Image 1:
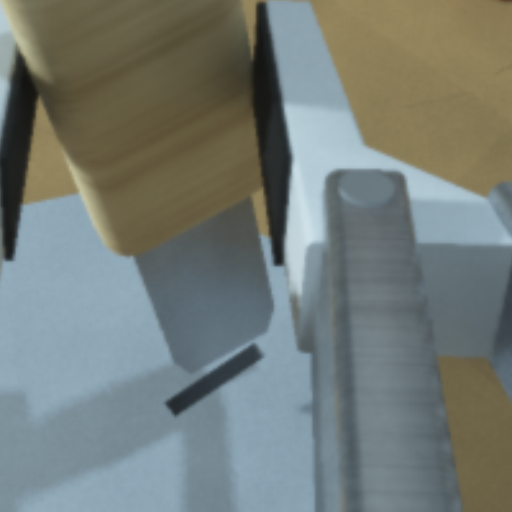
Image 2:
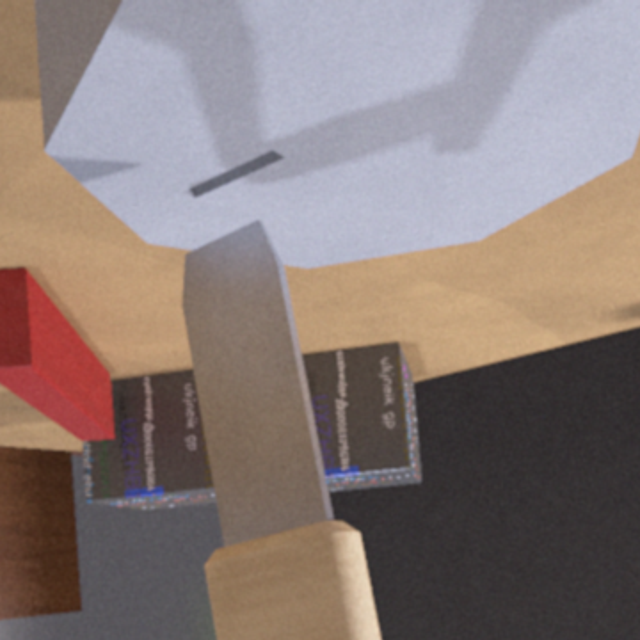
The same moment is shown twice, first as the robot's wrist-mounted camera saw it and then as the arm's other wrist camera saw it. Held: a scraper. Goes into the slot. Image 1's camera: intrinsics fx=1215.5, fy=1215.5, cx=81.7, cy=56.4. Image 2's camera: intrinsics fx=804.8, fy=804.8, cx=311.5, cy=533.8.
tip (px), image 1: [227, 350]
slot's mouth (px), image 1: [215, 379]
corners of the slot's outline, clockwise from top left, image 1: [164, 402], [254, 342], [266, 355], [175, 417]
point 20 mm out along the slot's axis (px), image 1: [212, 316]
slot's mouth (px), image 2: [231, 175]
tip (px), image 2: [222, 238]
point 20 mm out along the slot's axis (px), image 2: [241, 300]
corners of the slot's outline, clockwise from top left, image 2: [181, 192], [272, 150], [285, 157], [195, 198]
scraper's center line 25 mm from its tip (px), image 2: [251, 390]
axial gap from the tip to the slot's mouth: 10.0 mm
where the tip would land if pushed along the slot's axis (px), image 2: [218, 175]
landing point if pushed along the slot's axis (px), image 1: [228, 380]

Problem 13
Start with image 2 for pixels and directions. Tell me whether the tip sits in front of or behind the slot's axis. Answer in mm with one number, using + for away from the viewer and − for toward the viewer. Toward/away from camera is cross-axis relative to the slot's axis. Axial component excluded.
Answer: -0.1

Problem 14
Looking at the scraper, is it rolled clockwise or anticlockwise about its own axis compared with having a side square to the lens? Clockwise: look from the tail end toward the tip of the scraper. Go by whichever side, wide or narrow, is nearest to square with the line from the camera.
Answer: anticlockwise

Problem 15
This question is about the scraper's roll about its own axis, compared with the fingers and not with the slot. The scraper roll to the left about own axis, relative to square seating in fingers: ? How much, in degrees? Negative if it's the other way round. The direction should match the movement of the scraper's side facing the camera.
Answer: 28

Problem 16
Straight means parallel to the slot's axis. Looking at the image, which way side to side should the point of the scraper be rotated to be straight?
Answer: Right

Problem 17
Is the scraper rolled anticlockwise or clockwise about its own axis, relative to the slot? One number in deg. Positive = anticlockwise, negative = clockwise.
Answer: -8

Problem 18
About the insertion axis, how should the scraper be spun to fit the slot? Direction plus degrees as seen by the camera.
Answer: CCW 8°

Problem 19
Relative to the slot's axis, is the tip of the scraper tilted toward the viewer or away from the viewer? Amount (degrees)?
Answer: 5 deg away

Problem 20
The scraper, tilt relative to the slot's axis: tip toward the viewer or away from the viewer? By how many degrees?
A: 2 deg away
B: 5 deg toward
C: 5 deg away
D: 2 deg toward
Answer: C
